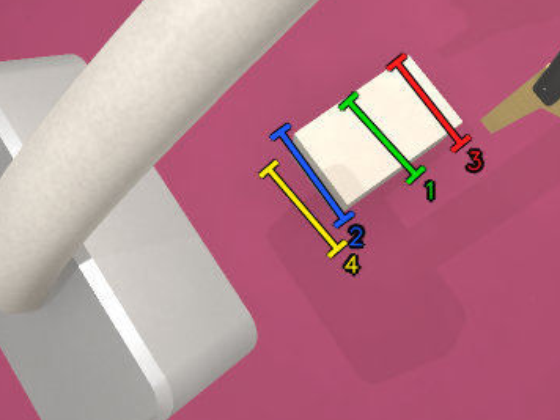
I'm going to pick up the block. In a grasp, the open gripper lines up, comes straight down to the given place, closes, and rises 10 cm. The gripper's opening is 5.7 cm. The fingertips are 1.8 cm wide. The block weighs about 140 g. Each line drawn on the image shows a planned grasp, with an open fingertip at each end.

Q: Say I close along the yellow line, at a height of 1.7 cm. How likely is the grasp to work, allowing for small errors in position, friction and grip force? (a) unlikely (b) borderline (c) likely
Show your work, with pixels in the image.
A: Open fingertips: (268, 168) and (337, 248)
Way in: clear.
Between the pads: nothing. They close 0.5 cm to the side of it.
Answer: a
